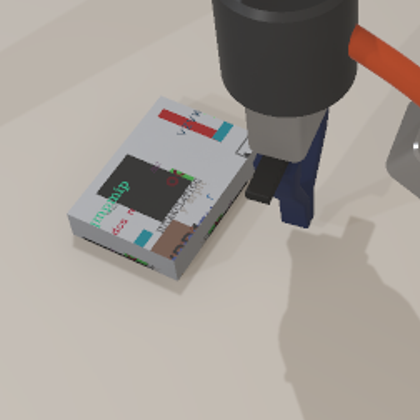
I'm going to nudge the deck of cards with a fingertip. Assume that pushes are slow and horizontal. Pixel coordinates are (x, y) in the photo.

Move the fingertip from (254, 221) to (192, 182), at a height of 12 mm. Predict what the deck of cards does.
It slides, and turns counterclockwise by about 10° (seen from above).
